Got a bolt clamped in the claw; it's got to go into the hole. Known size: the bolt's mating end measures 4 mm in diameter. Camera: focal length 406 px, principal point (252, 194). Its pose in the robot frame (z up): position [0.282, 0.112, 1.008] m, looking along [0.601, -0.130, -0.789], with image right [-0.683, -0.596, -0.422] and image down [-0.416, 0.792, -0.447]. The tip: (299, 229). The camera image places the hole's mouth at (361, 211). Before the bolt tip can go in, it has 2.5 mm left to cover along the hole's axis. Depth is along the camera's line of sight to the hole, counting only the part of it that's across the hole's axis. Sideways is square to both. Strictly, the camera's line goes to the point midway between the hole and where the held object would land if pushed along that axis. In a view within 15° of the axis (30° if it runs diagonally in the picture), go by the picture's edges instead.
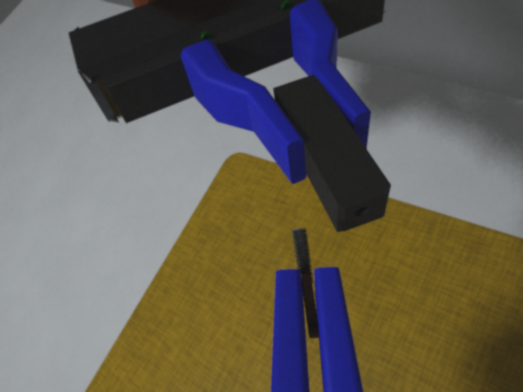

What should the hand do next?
Swing the bolt's rear end 18° to the right and 16° toward the viewer, pivoting on its tip. Shift the bolt 17 mm to the right and 11 mm away from the viewer. Then slide it straight in.

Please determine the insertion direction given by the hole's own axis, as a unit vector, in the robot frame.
[0.87, -0.49, 0.00]

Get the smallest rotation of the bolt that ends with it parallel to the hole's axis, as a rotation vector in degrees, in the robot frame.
[7, 13, 19]

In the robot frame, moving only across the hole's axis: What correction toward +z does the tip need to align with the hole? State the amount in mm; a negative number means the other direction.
-12

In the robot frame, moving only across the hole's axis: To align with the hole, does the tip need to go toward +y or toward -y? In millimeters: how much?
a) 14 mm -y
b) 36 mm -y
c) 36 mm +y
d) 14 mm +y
a

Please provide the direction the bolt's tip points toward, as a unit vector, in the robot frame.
[0.64, -0.73, 0.25]

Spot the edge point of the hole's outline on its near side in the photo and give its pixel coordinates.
(360, 208)

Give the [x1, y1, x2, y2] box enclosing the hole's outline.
[354, 206, 369, 216]

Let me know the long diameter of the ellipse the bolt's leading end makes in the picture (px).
16

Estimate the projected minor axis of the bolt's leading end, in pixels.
3

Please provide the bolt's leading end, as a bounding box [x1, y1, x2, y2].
[291, 228, 306, 231]

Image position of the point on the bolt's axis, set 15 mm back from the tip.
(307, 289)

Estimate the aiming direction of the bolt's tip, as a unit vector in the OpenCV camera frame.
[-0.11, -0.95, 0.28]

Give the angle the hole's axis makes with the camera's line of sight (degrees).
63

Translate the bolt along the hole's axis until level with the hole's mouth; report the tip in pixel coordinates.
(295, 222)

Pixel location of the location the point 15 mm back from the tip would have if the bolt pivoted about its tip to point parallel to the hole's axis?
(322, 281)
